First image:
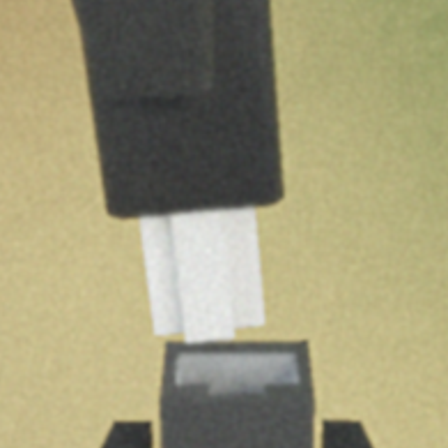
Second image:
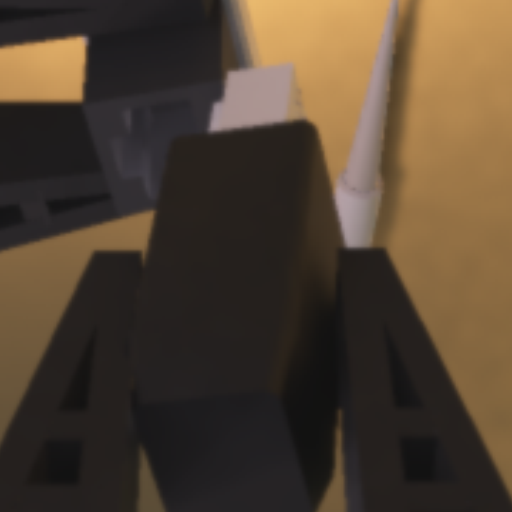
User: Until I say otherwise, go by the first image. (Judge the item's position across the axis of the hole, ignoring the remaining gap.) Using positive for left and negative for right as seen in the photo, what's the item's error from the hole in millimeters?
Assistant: +3 mm
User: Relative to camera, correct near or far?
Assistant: Near
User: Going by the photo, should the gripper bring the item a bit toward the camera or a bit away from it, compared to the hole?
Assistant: A bit toward the camera, 12 mm.
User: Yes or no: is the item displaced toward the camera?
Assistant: No
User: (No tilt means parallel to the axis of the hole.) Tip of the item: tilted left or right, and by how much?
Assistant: Right by 5°
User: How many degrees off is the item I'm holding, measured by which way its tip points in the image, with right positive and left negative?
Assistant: 5°
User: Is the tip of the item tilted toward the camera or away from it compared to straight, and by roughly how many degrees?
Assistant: Away from the camera, 6°
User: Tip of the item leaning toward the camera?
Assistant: No
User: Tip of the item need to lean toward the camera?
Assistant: Yes
